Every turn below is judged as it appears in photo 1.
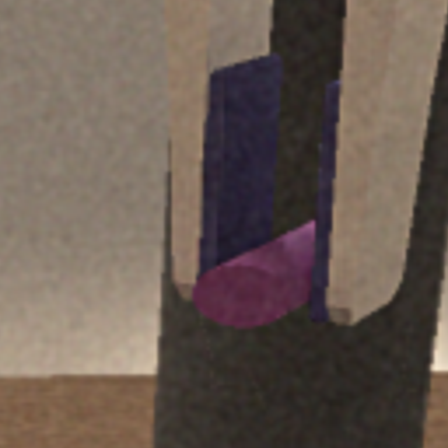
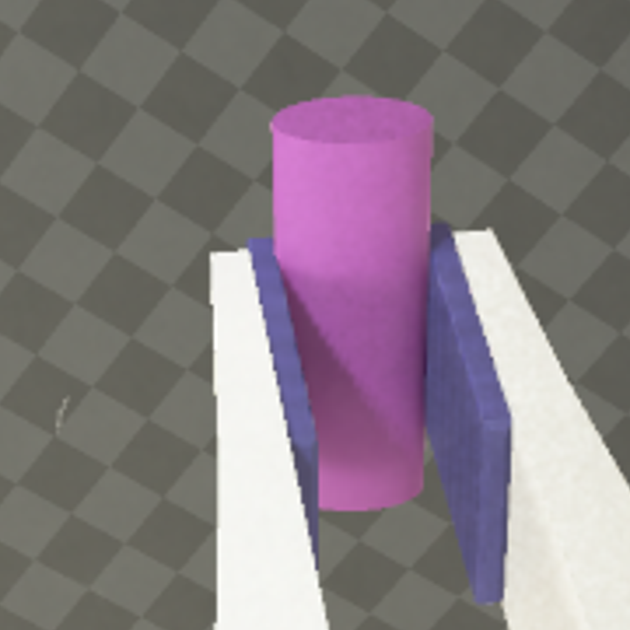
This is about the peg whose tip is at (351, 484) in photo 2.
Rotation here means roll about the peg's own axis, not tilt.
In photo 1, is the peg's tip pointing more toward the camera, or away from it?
Toward
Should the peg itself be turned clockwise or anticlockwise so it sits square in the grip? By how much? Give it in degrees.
Clockwise, 7°
